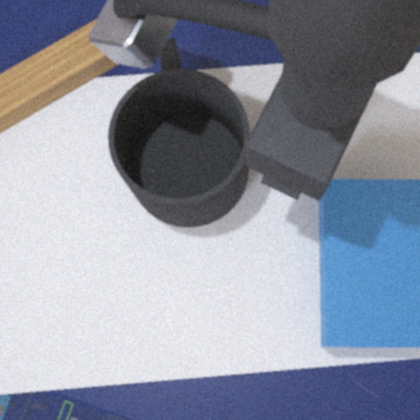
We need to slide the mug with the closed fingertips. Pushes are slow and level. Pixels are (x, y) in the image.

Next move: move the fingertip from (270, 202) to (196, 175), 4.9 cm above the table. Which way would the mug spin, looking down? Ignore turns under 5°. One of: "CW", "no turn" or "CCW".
CW
